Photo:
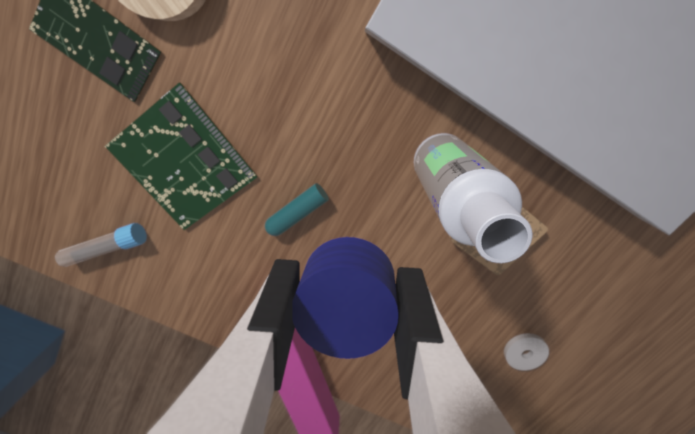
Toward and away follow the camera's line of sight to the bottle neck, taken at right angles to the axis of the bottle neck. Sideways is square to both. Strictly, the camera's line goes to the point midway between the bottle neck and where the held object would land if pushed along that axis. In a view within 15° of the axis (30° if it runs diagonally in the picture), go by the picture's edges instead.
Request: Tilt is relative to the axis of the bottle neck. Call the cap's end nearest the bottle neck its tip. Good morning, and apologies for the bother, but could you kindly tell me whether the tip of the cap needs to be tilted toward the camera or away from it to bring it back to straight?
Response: Toward

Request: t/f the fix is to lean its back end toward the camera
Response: false

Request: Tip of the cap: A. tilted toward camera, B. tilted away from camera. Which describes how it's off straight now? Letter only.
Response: B

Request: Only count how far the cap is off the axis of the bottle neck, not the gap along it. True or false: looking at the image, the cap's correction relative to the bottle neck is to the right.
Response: True

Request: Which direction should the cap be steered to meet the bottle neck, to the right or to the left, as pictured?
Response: It should be steered to the right.

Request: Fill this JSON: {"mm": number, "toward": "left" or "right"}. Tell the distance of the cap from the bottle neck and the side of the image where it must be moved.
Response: {"mm": 42.9, "toward": "right"}
